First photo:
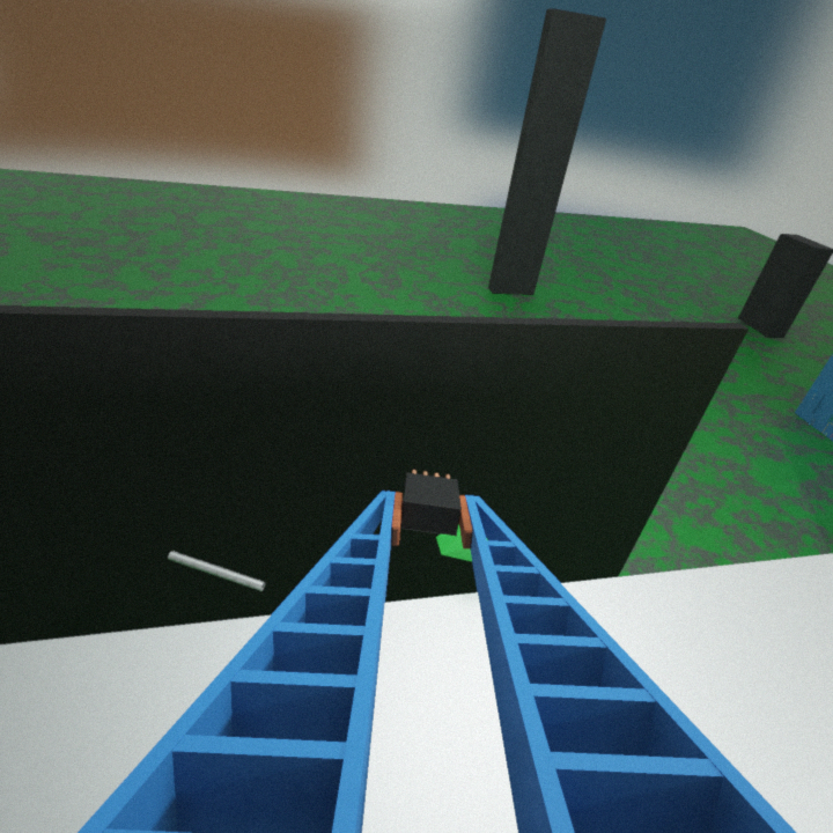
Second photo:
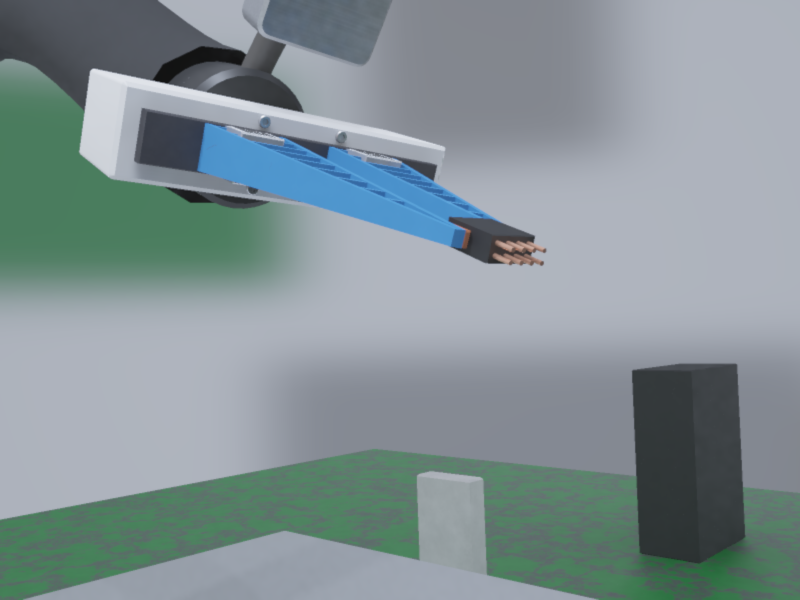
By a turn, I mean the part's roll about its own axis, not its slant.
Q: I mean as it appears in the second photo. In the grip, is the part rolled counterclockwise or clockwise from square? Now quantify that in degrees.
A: 4.9° counterclockwise
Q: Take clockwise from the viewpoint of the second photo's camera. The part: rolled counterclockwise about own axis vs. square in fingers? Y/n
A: yes
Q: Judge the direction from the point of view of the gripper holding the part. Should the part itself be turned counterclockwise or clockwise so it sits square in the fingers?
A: counterclockwise
